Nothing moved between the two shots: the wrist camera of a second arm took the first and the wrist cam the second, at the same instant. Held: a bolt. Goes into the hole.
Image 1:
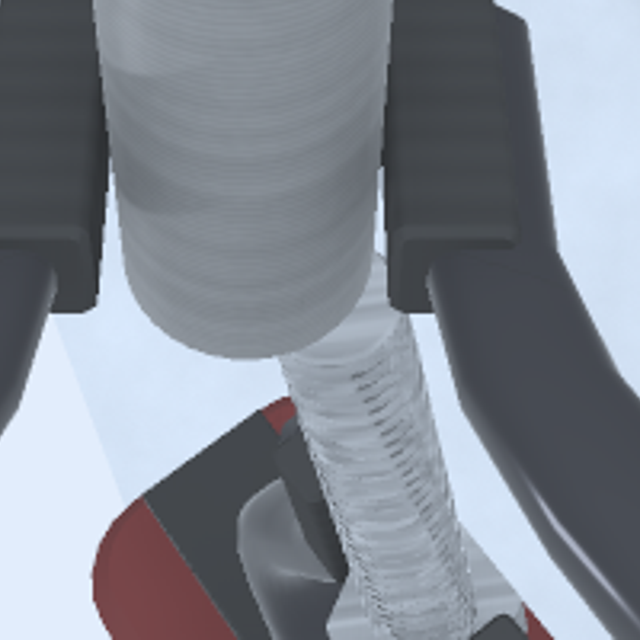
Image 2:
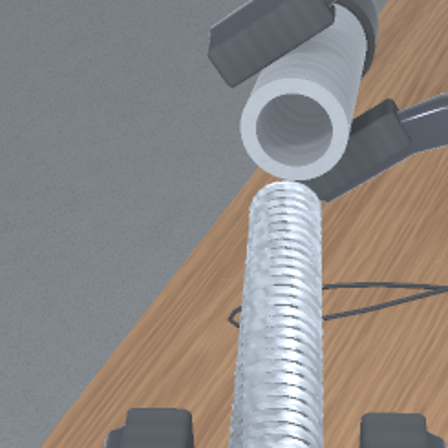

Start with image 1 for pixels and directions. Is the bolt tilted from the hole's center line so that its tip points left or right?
left
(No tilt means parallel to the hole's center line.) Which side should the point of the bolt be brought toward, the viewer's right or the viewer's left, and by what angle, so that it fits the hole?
The viewer's right, 10°
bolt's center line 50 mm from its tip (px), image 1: [417, 590]
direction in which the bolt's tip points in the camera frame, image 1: [-0.17, -0.69, -0.71]
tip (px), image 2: [286, 209]
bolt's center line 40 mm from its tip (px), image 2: [276, 421]
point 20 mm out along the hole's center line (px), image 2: [274, 190]
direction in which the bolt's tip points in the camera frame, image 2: [0.02, -0.65, 0.76]
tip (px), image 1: [333, 299]
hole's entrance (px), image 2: [294, 130]
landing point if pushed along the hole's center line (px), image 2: [297, 172]
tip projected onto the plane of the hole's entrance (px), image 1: [337, 201]
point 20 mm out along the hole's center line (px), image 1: [251, 397]
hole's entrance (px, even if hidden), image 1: [248, 245]
